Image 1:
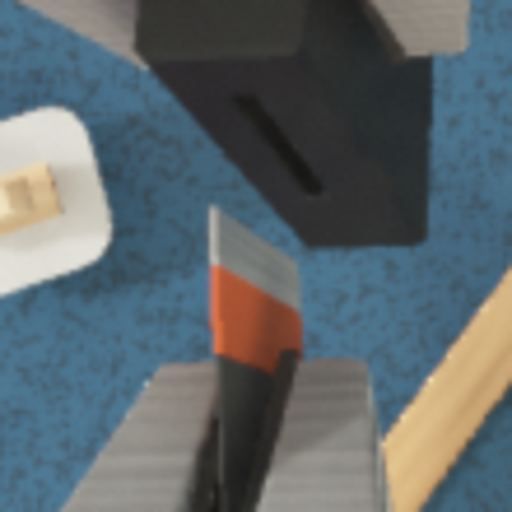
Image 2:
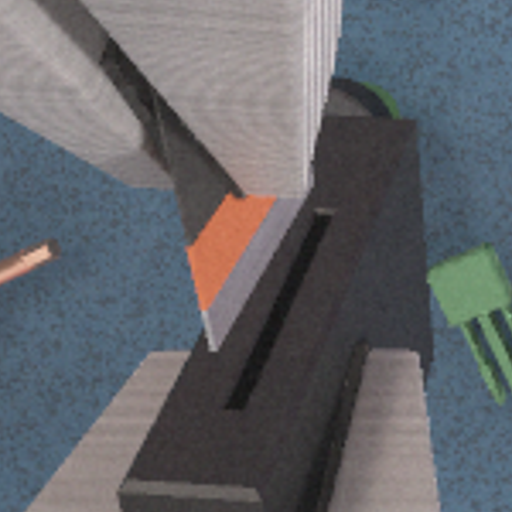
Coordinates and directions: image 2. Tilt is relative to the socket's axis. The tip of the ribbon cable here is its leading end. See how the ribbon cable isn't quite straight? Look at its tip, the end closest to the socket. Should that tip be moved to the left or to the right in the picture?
Left
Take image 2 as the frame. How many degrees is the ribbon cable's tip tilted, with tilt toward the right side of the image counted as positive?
3°
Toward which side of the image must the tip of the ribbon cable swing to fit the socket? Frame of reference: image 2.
Left
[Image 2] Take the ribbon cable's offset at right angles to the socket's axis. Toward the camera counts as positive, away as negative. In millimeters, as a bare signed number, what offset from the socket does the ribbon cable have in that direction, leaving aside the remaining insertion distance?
3.6
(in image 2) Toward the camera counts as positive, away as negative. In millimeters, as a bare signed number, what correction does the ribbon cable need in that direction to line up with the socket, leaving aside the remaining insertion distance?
-3.6
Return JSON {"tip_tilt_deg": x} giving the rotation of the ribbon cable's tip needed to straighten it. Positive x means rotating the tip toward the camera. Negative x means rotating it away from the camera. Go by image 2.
{"tip_tilt_deg": -7}
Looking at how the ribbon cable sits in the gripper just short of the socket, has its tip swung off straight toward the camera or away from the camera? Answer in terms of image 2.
Its tip has swung 7° toward the camera.
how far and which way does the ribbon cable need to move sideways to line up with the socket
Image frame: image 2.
0.9 mm right
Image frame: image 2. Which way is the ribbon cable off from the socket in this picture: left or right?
left
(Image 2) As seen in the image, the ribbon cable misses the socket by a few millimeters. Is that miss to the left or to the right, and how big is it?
To the left, 0.9 mm
